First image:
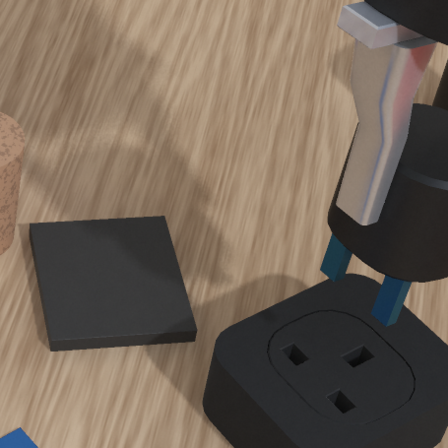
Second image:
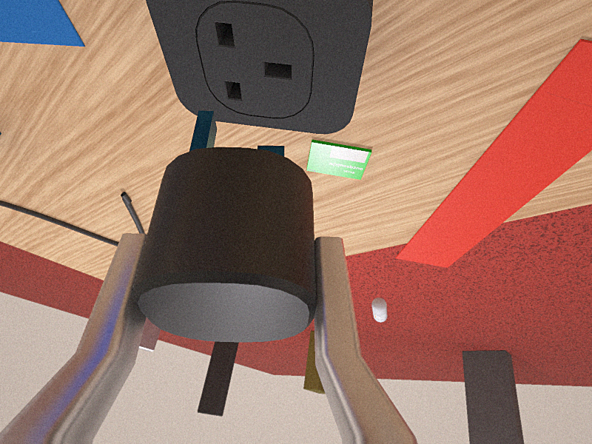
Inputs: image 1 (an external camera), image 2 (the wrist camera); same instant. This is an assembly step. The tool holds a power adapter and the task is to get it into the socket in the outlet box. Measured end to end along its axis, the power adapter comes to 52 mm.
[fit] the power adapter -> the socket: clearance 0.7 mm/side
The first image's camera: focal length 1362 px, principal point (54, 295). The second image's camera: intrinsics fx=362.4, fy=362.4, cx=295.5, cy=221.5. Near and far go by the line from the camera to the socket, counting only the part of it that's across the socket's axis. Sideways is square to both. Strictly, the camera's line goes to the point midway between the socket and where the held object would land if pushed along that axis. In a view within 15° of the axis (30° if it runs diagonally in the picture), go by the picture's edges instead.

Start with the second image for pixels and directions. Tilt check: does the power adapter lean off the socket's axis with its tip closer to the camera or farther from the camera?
Farther

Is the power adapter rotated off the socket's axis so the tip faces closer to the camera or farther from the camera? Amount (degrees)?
Farther, 6 degrees

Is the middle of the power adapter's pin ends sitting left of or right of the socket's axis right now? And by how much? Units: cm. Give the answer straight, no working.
Right, 0.41 cm

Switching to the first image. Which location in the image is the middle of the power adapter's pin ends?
(379, 288)

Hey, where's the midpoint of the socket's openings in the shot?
(340, 365)

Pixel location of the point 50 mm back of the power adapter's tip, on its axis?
(432, 147)

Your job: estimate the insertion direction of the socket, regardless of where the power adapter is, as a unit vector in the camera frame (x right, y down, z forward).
[-0.06, 0.68, 0.73]

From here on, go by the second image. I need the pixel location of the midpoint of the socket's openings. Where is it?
(256, 68)

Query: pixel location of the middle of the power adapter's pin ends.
(246, 148)

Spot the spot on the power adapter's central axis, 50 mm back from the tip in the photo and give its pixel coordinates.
(228, 309)

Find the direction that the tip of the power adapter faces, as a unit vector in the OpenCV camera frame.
[0.00, -0.83, 0.56]

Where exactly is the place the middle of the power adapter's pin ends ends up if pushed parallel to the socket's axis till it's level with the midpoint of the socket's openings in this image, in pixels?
(267, 73)

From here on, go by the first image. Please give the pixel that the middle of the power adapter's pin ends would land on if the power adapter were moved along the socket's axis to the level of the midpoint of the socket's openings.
(353, 364)

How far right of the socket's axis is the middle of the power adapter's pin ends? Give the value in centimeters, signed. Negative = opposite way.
+0.36

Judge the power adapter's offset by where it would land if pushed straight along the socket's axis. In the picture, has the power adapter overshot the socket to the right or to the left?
It has overshot to the right.

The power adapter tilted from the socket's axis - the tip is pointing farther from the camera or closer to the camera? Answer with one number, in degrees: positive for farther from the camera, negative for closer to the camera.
-9
